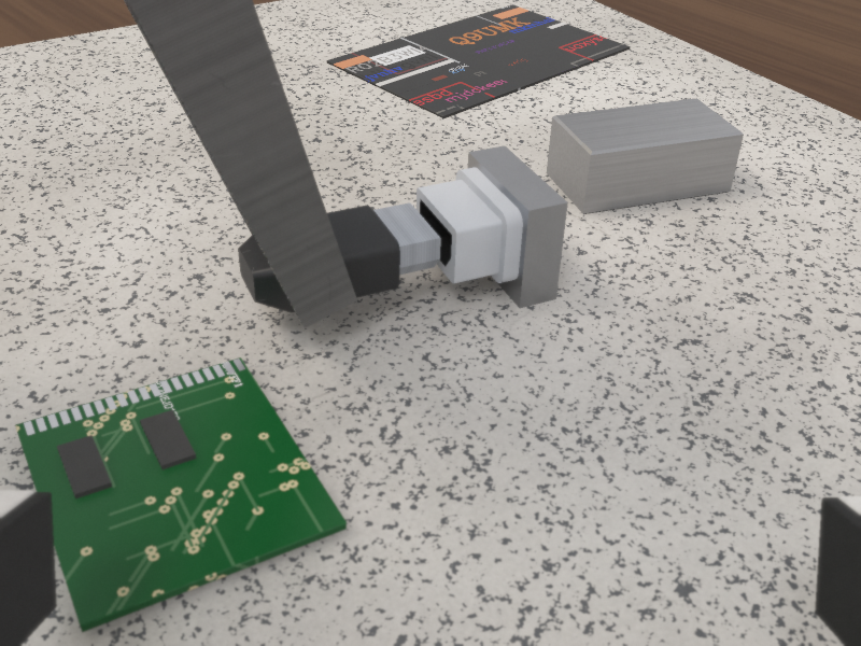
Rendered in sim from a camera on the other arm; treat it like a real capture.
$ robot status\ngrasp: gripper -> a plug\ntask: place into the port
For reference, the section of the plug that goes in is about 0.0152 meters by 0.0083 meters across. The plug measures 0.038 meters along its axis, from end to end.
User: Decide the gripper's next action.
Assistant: It's lined up and straight, so slide it straight in.
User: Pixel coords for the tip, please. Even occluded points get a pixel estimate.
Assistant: [425, 237]
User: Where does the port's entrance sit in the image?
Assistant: [435, 235]
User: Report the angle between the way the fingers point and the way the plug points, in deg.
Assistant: 72
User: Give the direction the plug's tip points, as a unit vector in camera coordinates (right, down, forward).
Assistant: [0.91, -0.22, 0.34]
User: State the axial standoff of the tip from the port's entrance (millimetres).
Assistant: 2.2
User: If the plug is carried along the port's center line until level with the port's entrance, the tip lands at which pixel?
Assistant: [435, 235]
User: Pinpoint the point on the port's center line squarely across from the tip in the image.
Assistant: [425, 237]
